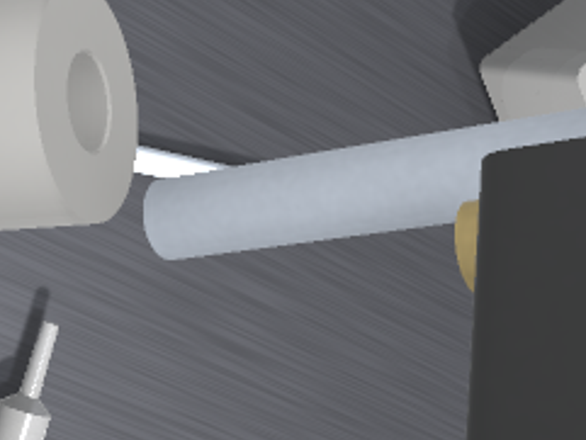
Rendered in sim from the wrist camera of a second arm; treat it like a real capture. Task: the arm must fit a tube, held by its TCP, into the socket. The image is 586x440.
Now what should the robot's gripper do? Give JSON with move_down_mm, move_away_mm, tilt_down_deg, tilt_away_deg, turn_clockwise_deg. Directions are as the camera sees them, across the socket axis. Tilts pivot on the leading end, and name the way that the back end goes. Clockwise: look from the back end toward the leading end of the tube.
{"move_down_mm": -9.3, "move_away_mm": -5.9, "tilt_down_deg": 4, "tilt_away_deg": 11, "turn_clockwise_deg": 0}
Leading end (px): (166, 219)
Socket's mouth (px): (89, 101)
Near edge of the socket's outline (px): (68, 101)
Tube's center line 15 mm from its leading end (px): (340, 193)
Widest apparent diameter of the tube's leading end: 82 px
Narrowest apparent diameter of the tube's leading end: 44 px
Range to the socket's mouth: 10.9 cm
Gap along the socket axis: 2.9 mm
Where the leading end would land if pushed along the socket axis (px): (131, 221)
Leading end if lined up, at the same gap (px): (126, 98)
